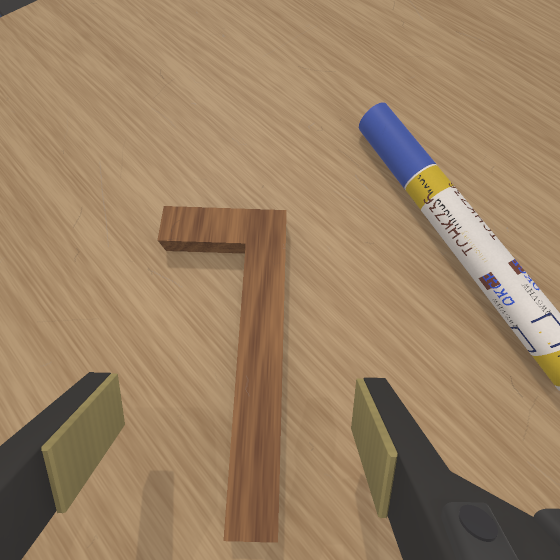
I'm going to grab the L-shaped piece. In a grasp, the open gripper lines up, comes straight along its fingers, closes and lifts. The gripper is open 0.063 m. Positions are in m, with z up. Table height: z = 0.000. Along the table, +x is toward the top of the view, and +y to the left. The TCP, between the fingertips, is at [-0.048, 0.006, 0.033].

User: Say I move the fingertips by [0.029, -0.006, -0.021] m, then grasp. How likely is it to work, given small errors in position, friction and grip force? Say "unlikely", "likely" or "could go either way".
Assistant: could go either way
